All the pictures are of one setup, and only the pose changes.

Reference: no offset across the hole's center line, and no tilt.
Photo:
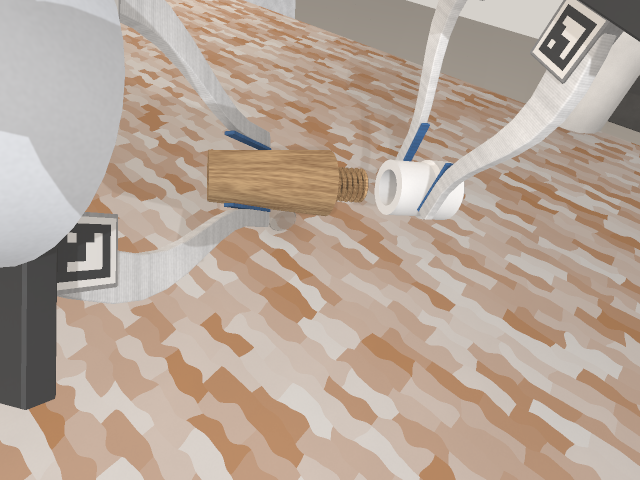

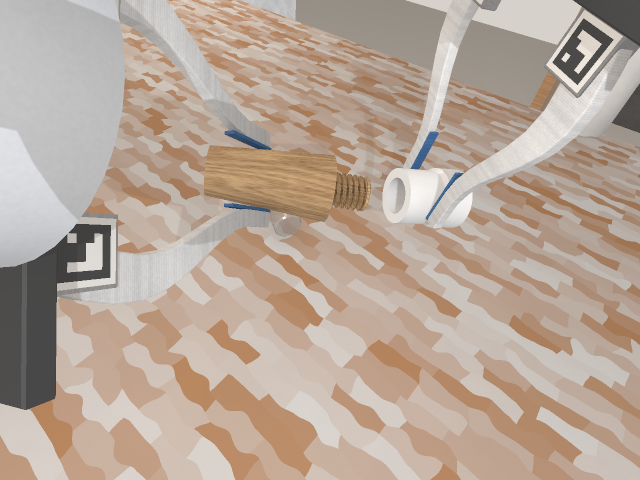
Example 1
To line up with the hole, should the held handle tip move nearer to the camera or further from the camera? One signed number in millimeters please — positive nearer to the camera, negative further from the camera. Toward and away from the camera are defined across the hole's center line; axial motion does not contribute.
-4.2
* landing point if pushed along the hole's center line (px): [400, 196]
